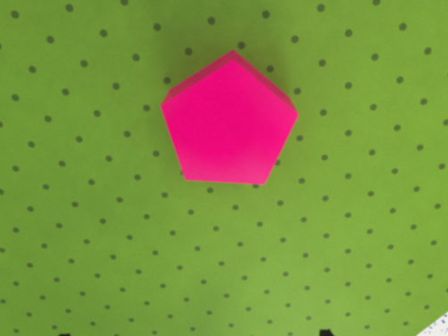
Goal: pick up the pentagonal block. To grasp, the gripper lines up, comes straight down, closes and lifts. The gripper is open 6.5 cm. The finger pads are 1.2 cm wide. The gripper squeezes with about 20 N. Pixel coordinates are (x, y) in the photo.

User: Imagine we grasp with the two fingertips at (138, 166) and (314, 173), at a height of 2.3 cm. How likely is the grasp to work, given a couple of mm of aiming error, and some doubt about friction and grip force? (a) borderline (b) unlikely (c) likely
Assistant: a
